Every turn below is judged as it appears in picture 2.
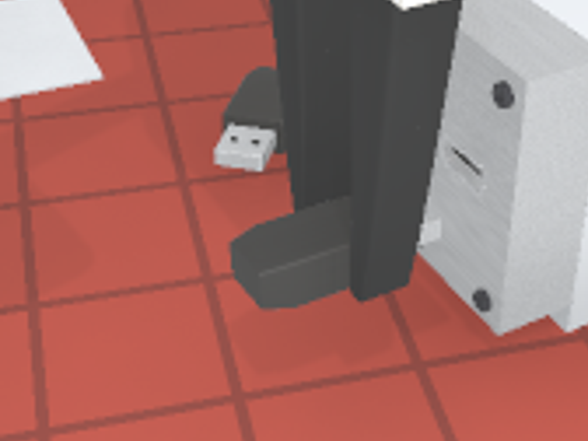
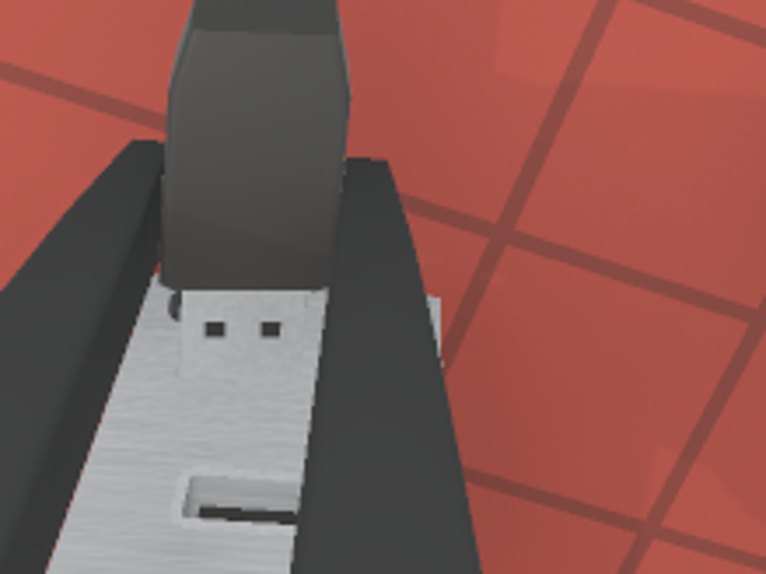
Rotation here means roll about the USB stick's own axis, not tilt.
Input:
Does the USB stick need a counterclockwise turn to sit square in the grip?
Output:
No
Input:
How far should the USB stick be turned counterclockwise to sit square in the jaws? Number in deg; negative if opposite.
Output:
-7
